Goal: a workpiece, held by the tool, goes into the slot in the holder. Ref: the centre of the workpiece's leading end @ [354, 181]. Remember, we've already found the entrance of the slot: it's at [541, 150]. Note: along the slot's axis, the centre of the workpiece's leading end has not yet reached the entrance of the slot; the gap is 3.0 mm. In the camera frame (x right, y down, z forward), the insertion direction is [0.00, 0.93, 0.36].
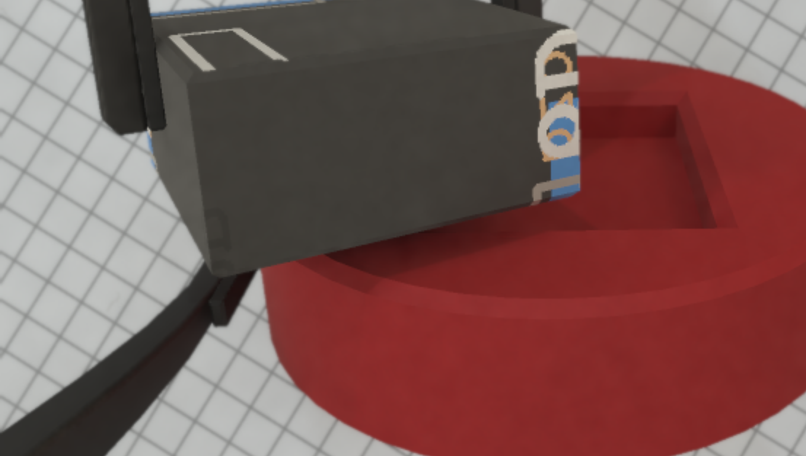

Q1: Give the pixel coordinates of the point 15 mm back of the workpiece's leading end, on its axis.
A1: [344, 73]

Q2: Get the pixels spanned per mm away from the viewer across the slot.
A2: 2.7

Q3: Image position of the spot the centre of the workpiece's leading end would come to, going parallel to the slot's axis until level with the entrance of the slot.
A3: [356, 201]

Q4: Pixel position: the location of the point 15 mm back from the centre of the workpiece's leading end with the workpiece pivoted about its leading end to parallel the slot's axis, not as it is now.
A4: [344, 76]

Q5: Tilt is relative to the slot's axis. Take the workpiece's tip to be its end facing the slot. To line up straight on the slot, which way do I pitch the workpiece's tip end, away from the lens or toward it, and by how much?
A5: Away from the lens, 6°

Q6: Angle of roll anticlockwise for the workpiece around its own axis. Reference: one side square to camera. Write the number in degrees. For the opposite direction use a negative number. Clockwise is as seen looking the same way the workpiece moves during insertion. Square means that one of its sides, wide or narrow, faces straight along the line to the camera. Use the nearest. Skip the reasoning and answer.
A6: 16

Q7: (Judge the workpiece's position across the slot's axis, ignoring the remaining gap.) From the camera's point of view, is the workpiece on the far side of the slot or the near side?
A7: The near side

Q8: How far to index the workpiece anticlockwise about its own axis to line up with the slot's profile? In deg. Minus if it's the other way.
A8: -30

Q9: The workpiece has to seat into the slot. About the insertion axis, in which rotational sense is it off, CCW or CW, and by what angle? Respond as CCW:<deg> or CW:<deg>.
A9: CCW:30

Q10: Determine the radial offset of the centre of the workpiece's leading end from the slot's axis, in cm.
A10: 2.98
